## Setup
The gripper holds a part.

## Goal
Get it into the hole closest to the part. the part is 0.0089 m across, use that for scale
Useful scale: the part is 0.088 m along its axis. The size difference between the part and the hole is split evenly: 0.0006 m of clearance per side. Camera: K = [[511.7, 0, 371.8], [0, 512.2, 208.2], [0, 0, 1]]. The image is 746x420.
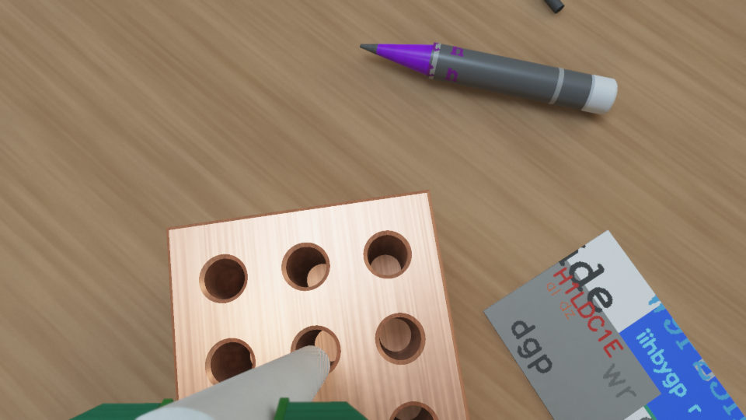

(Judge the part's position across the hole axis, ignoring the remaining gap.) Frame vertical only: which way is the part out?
Toward the bottom
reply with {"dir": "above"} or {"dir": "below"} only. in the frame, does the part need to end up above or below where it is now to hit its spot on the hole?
{"dir": "above"}
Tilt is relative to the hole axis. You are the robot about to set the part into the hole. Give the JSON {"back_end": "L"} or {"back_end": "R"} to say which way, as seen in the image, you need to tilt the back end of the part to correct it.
{"back_end": "L"}
